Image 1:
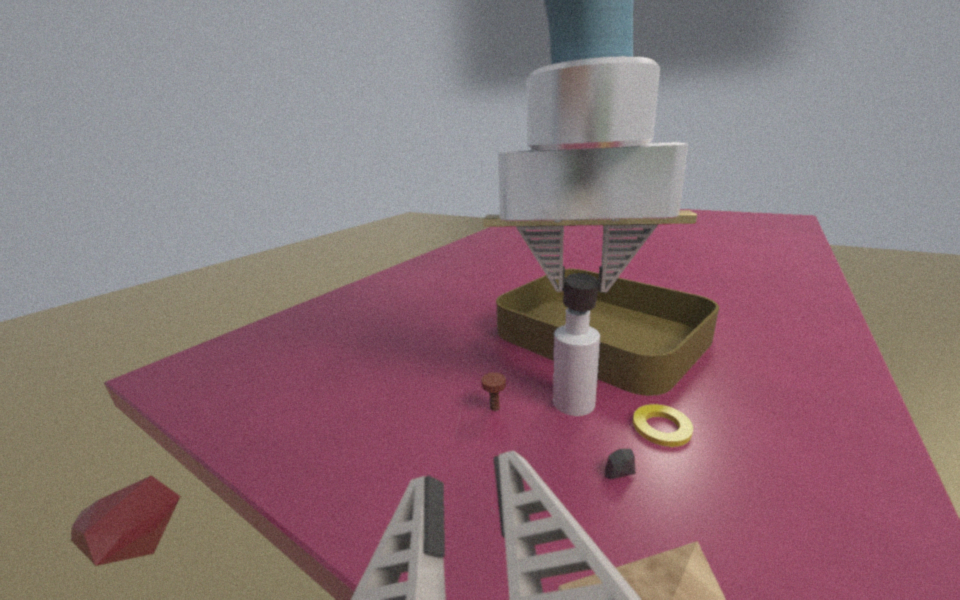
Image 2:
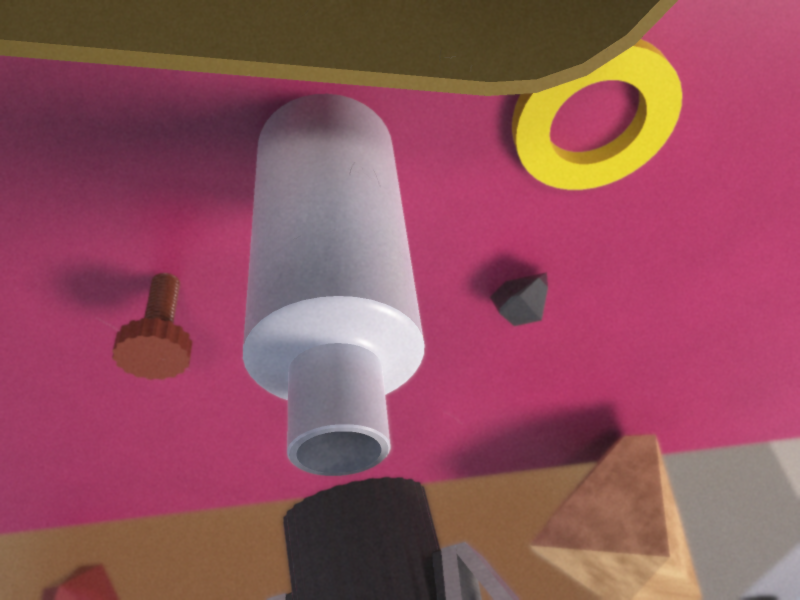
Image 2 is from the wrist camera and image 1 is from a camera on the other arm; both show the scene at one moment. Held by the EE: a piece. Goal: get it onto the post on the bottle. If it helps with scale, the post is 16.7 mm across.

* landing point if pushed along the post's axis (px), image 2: [352, 461]
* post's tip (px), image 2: [339, 453]
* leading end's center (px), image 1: [579, 302]
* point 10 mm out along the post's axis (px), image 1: [578, 297]
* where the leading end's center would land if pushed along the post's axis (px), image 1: [578, 312]
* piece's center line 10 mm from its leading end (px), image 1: [580, 290]
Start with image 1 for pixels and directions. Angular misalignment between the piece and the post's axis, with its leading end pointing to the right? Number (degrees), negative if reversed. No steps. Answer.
-4
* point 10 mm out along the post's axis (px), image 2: [341, 512]
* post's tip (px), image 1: [577, 310]
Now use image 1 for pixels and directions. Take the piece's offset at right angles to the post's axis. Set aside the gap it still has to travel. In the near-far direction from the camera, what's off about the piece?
It's too near the camera.
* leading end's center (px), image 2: [355, 506]
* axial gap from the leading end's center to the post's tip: 8 mm
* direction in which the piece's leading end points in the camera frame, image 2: [-0.22, -0.79, 0.57]
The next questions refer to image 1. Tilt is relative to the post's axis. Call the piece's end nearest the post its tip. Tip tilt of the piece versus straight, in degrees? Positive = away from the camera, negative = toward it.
+8°
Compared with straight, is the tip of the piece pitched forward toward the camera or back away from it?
The tip is pitched back away from the camera.
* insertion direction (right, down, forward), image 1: [0.05, 0.92, 0.38]
